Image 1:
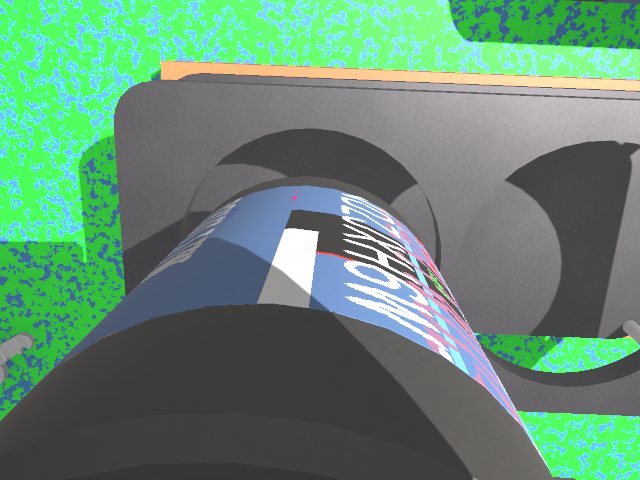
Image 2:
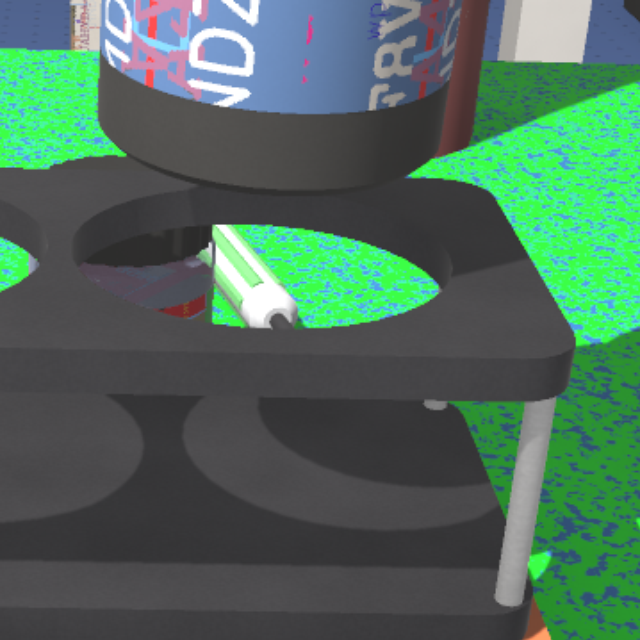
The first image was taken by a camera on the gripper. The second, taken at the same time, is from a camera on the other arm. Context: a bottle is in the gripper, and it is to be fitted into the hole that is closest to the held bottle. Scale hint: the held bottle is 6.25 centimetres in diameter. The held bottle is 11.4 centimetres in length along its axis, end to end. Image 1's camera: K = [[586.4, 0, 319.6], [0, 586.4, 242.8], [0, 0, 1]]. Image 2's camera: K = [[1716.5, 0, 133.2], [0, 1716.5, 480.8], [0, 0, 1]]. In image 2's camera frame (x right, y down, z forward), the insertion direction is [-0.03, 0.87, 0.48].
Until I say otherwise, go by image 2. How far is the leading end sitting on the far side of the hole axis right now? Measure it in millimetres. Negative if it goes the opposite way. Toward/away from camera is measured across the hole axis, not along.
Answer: 3.6

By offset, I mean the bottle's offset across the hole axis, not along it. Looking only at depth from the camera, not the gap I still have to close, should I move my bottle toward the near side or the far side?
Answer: Toward the near side.

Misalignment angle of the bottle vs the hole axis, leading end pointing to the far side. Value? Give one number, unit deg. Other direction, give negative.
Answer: 3

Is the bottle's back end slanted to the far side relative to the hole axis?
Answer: no

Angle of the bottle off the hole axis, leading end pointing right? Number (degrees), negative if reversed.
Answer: -1

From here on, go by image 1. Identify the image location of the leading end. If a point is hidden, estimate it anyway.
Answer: [306, 305]

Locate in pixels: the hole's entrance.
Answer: [309, 260]

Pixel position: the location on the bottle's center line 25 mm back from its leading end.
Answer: [299, 350]

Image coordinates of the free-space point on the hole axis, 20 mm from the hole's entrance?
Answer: [307, 289]

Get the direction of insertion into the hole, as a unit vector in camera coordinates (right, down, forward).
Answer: [0.01, -0.31, 0.95]

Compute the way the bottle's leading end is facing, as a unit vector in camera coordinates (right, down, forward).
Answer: [0.03, -0.26, 0.97]

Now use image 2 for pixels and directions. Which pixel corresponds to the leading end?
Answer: [267, 133]

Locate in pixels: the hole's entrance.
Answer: [260, 251]

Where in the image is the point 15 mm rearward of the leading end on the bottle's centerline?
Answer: [275, 53]

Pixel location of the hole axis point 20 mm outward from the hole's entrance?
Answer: [268, 147]

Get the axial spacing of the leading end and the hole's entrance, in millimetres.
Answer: 21.5 mm

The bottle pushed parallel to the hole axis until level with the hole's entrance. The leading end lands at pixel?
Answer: [259, 244]

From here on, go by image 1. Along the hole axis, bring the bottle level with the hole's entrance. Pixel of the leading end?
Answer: [308, 273]
